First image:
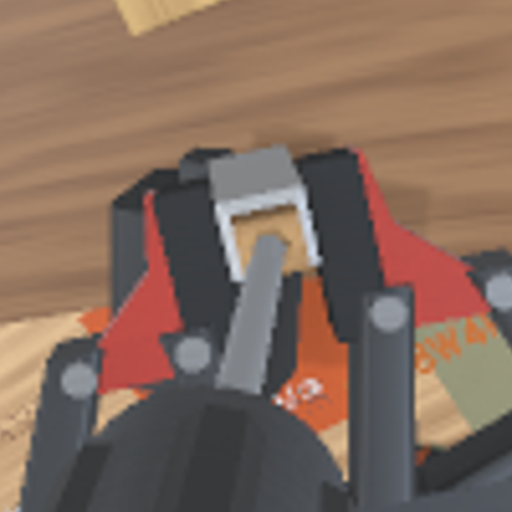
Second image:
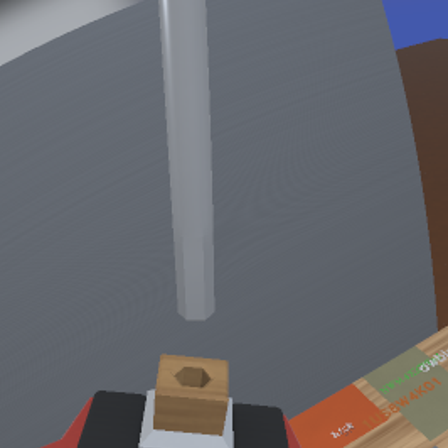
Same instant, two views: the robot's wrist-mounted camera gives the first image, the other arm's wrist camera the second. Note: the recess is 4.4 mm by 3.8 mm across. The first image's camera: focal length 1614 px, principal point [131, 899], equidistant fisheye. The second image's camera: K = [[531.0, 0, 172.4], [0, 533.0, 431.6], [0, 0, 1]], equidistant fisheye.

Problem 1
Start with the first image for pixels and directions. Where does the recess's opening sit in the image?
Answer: [271, 247]
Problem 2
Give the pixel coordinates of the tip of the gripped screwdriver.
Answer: [269, 249]
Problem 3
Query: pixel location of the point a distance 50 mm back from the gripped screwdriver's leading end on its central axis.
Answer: [238, 388]
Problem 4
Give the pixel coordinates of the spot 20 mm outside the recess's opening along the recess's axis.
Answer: [283, 288]
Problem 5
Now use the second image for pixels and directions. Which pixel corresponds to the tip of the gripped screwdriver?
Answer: [196, 314]
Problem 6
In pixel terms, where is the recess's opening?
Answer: [193, 374]
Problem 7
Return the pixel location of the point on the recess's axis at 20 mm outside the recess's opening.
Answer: [211, 211]
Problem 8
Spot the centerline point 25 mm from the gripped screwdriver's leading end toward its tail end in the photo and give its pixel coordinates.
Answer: [186, 82]
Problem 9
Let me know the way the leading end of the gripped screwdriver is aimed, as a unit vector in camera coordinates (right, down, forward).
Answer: [0.06, 0.72, 0.69]
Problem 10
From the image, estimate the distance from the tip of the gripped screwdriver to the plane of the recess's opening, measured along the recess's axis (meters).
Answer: 0.0072 m
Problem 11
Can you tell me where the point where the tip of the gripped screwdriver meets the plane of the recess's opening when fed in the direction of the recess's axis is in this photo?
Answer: [190, 365]
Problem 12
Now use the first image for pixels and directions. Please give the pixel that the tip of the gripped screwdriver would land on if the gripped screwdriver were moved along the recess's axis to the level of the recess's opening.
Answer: [265, 235]
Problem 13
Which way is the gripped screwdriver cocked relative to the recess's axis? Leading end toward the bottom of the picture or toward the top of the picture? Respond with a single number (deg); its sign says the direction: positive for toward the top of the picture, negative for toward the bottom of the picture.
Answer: +1.4
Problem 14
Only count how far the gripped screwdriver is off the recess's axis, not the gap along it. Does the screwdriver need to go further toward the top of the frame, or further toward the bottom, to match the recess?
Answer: Further toward the bottom
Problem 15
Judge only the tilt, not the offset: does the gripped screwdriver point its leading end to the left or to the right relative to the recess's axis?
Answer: right
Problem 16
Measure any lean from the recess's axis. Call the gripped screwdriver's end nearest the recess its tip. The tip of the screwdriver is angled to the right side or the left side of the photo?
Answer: It is angled to the right side.
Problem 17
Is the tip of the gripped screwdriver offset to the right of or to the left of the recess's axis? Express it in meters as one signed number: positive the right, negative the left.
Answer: -0.0007
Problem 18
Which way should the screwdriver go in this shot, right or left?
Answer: It should go right.
